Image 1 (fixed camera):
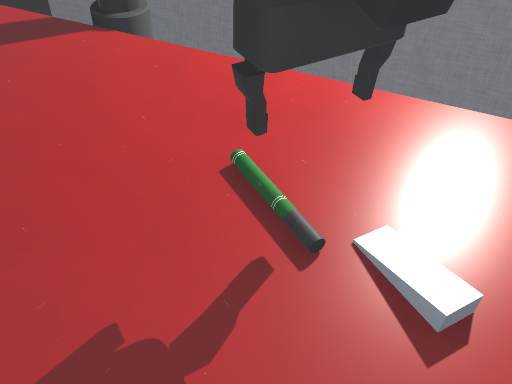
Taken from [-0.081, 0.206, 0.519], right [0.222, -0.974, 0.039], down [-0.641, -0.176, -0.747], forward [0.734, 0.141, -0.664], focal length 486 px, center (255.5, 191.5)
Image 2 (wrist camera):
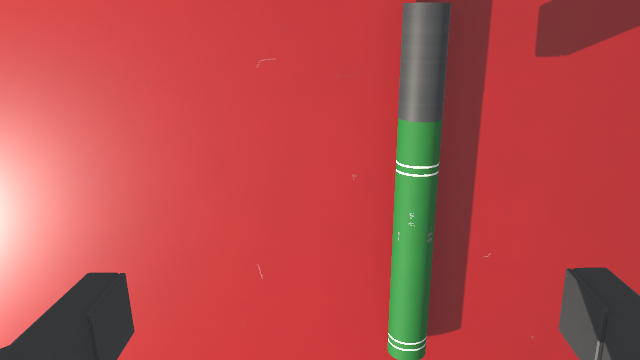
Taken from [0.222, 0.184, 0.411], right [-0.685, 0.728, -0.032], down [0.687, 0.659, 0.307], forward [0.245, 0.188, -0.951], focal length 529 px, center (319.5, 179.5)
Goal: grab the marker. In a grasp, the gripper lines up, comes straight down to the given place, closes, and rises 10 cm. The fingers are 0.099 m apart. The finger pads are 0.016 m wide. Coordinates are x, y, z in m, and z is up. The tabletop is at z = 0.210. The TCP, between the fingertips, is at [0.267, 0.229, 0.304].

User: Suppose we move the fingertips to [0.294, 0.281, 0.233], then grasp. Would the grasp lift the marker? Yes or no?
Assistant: No

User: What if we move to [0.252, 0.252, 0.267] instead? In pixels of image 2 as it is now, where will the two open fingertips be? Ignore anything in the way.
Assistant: [266, 255] and [601, 251]

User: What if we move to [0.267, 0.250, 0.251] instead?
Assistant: [238, 257] and [537, 253]
